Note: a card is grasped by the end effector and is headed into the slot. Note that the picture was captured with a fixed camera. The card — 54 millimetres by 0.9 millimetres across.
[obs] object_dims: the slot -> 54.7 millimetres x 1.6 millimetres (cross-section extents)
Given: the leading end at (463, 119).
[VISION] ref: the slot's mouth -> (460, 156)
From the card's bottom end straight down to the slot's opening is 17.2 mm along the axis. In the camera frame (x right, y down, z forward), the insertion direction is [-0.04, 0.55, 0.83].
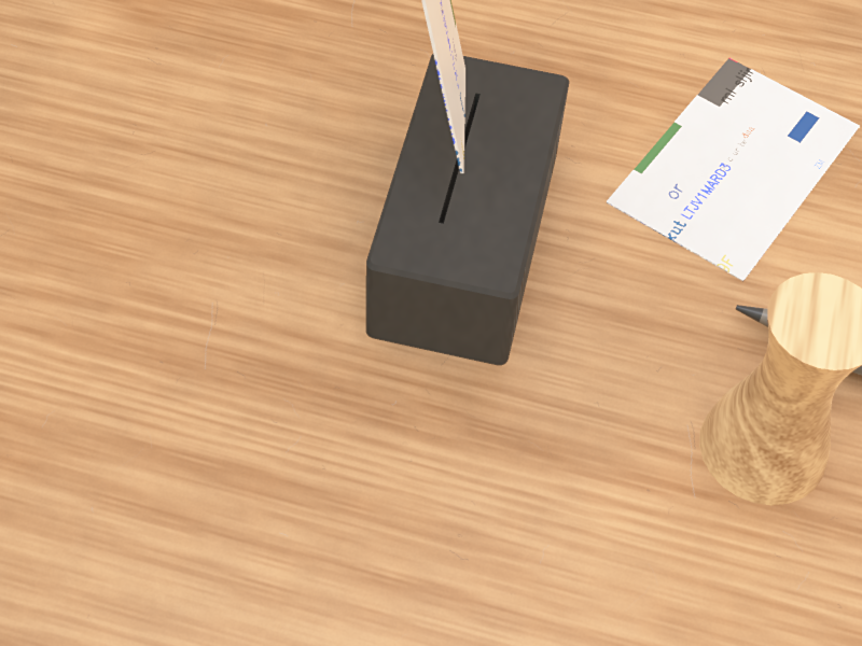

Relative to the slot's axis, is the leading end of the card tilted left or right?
Right
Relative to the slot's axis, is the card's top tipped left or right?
Left
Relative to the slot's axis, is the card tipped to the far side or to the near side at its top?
Far side
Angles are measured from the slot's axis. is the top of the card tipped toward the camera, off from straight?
no
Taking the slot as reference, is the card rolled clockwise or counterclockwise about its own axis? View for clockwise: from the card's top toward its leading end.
Counterclockwise
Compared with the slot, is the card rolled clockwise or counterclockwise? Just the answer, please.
Counterclockwise
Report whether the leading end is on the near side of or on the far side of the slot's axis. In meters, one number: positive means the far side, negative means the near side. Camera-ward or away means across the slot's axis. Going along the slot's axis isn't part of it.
0.000
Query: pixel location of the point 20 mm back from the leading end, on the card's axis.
(451, 64)
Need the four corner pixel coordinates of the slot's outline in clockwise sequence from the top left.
(475, 94), (480, 95), (444, 221), (438, 220)
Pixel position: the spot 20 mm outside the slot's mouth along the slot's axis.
(463, 113)
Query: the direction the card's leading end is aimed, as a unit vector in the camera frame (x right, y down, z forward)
[0.19, 0.72, 0.67]
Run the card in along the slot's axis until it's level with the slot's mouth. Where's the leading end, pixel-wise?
(460, 156)
